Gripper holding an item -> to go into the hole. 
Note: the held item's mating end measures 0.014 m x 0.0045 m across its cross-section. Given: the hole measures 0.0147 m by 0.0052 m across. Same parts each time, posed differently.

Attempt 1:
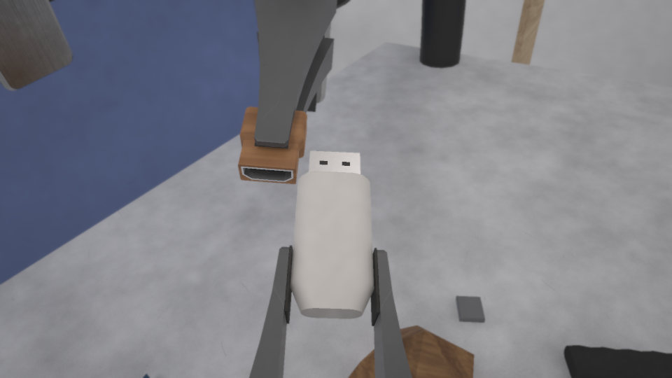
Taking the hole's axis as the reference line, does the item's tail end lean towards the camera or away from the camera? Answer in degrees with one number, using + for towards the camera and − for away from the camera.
-1
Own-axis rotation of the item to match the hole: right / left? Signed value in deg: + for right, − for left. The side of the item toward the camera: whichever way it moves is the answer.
1
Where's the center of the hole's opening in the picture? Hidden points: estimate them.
(267, 174)
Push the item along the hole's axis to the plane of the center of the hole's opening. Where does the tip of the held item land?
(334, 153)
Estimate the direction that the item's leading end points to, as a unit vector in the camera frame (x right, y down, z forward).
[0.01, -0.83, 0.56]

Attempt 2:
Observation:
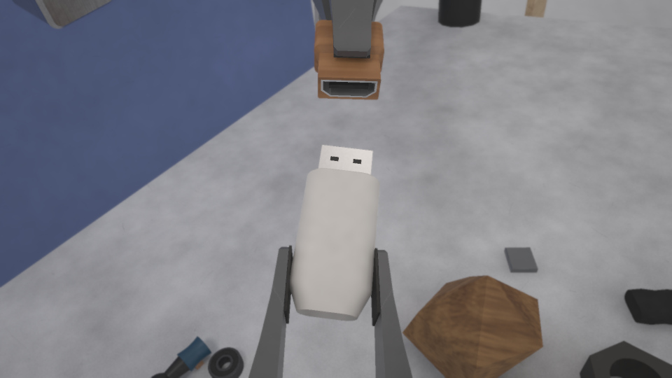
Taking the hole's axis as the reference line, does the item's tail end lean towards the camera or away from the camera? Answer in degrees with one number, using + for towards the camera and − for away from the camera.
-3
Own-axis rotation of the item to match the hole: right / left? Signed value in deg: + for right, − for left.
-1
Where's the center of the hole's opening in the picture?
(348, 88)
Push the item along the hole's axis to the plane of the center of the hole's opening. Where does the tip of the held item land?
(346, 108)
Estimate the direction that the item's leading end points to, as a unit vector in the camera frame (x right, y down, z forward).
[0.11, -0.87, 0.48]

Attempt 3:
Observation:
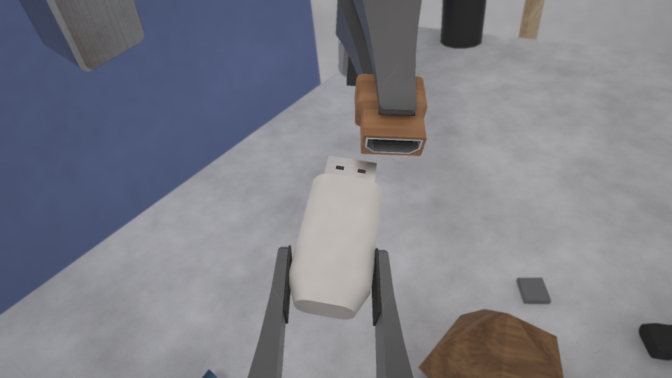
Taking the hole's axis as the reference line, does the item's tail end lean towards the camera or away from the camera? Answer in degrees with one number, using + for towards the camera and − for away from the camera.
7
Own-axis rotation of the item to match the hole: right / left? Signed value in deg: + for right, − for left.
0
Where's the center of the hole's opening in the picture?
(392, 146)
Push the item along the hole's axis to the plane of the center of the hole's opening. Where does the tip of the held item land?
(352, 158)
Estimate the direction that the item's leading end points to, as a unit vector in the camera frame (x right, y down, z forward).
[0.16, -0.76, 0.63]

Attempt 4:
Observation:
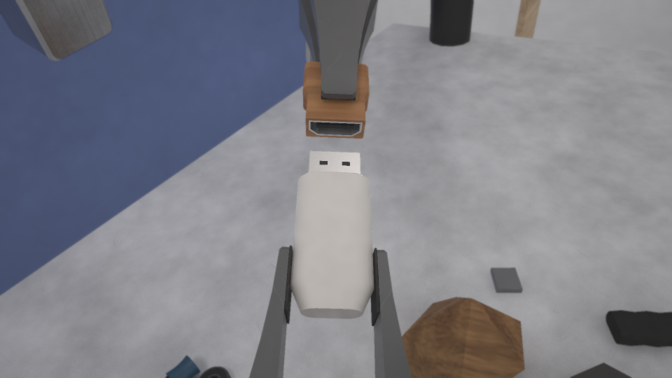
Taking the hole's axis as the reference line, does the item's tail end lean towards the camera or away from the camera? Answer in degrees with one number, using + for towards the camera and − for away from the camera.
0
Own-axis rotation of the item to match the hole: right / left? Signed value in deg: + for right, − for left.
0
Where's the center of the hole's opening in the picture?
(335, 128)
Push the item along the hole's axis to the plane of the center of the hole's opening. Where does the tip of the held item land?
(335, 128)
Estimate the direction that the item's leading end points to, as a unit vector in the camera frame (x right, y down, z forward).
[0.01, -0.83, 0.56]

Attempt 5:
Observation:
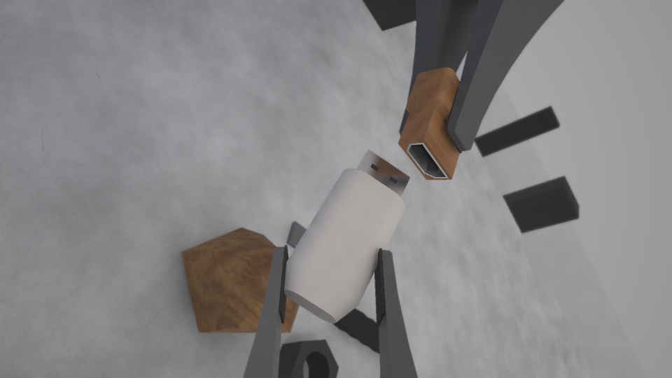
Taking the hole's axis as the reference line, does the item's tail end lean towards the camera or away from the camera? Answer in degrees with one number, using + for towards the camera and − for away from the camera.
8
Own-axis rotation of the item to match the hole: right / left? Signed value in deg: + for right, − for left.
35
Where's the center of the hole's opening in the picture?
(425, 161)
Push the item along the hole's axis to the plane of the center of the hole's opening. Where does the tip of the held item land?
(388, 162)
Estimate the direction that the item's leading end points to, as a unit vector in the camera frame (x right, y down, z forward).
[0.45, -0.73, 0.51]

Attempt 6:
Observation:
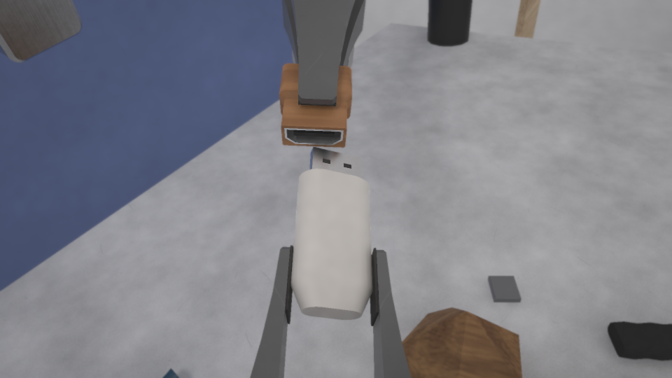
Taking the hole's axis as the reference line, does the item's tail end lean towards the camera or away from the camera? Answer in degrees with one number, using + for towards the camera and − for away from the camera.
0
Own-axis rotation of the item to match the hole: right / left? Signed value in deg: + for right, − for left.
-17
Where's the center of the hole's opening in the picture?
(313, 136)
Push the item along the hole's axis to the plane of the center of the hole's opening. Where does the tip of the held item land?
(334, 152)
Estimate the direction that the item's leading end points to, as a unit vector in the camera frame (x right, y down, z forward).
[0.01, -0.83, 0.56]

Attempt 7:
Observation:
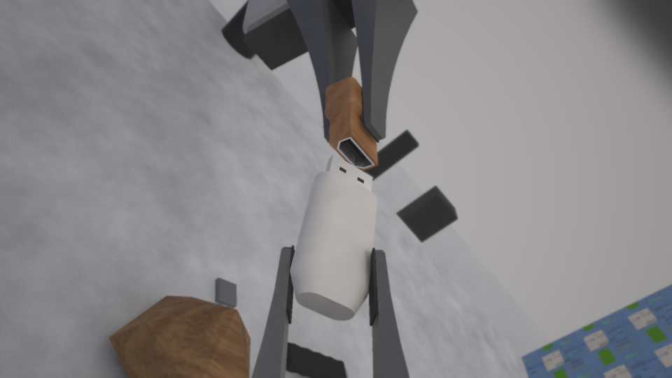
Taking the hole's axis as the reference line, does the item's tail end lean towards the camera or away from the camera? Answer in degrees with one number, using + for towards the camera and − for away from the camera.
11
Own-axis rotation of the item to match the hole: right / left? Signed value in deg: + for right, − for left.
27
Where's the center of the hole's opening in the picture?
(354, 154)
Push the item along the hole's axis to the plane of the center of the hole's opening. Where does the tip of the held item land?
(349, 148)
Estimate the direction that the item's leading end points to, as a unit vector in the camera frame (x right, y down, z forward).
[0.14, -0.70, 0.70]
